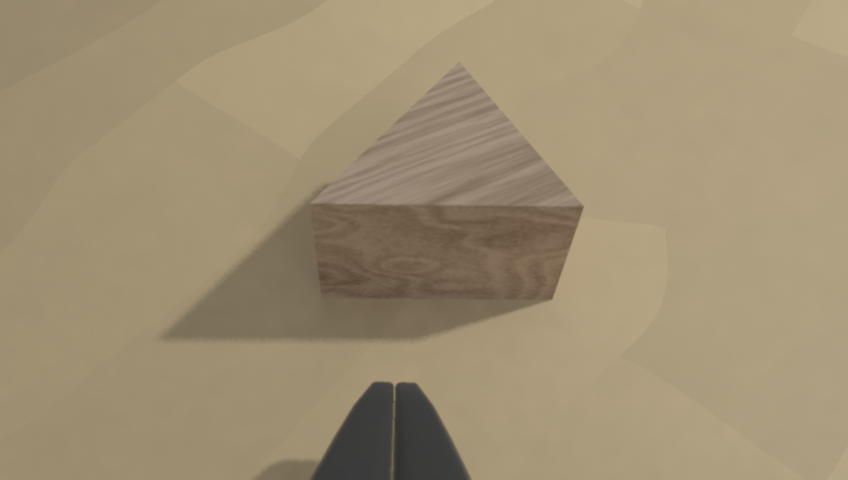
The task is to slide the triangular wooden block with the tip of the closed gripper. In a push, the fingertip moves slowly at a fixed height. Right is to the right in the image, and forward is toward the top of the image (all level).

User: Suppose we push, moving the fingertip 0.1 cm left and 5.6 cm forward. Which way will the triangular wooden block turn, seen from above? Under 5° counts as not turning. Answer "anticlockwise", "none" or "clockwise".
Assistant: clockwise
